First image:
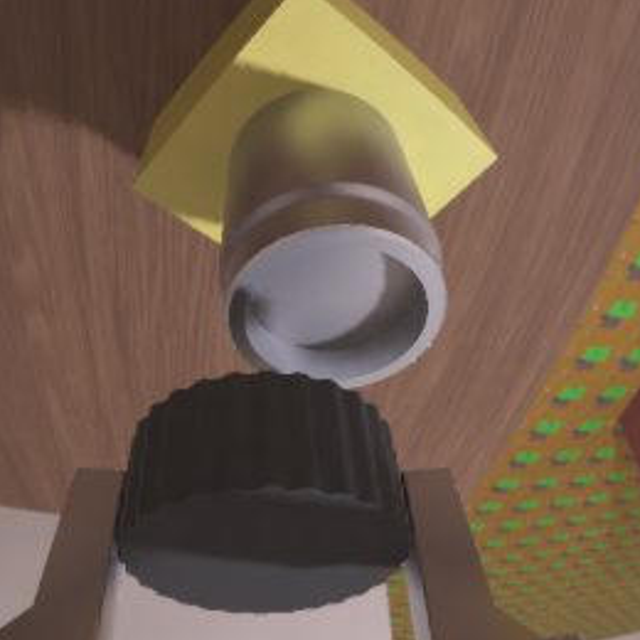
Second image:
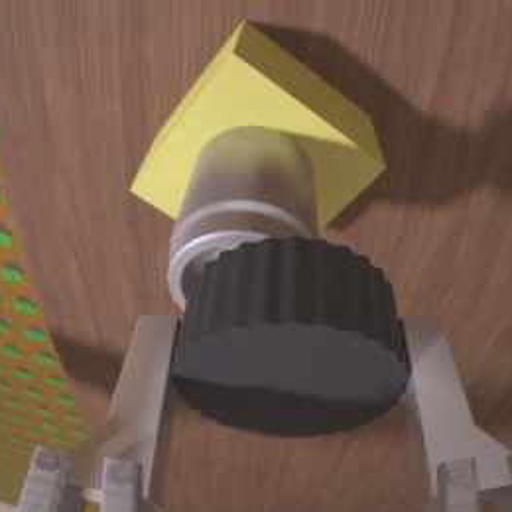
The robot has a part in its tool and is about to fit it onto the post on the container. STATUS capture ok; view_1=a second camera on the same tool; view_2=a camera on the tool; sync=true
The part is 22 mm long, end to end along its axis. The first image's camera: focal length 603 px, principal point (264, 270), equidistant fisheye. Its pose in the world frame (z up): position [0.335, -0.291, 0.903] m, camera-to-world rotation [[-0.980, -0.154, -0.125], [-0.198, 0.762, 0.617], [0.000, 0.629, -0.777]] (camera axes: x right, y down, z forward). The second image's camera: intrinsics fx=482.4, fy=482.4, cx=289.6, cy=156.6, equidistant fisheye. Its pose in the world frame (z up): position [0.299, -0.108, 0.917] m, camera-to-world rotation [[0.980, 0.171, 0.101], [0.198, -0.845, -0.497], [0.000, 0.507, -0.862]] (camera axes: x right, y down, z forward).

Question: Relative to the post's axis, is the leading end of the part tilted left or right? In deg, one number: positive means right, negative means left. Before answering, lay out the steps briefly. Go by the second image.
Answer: Leading end at (291, 311)
20 mm back along its center line: (289, 383)
If it were straight, that would be at (291, 381)
The difference has a component of 1.9 px left
At about 4.72 px/mm, that's 1.9 / 4.72 = 0.4 mm
Its back end leans asin(0.4 / 20) = 1° that way, so its leading end points right
Answer: 1

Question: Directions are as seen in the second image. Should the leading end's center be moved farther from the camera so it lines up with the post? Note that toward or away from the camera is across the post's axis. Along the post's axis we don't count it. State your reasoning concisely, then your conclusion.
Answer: The second image: leading end at (291, 311), post at (241, 290)
The first image: leading end at (262, 459), post at (337, 320)
Let g be the gap along the axis, d the offset away from the second image's camera, and s the offset to the right in the second image
s ≈ 13.6 mm
In the second image it looks 4.0 mm out along the axis: 0.73 g + 0.69 d - 0.04 s = 4.0
In the first image it looks 24.6 mm out along the axis: 0.7 g - 0.69 d - 0.18 s = 24.6
Solving: g = 22.1 mm, d = -16.8 mm
Answer: yes

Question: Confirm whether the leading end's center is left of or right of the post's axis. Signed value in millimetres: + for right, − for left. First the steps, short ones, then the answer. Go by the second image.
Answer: Leading end at (291, 311), post at (241, 290)
Gap along the axis ≈ 22.0 mm
Pushed straight on, it lands at (291, 251)
Its miss has a component of 47.7 px right
Scale that way ≈ 3.52 px/mm
Offset = 47.7 / 3.52 = 13.6 mm
Answer: 13.6

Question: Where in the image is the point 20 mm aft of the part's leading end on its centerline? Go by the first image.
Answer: (264, 552)

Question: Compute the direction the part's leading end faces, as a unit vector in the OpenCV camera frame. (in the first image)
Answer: [-0.02, -0.60, 0.80]

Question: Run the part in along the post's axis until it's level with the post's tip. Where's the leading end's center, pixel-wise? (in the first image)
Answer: (262, 373)
